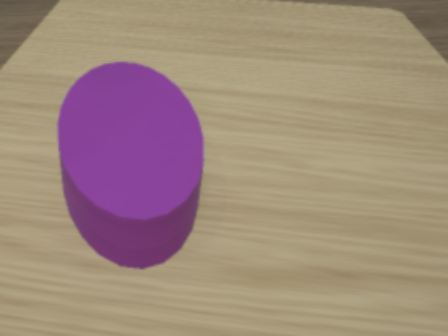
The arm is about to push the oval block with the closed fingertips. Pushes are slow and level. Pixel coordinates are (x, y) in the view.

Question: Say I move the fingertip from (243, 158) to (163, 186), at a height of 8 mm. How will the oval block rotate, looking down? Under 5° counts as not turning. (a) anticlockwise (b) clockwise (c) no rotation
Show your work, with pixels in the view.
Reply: In the view, it goes mostly left.
The center of mass is at (128, 145). Projected to the push's height, it's at (128, 153).
The push's line passes below the center of mass.
Pushing left, below the center of mass, turns it clockwise.
Answer: b
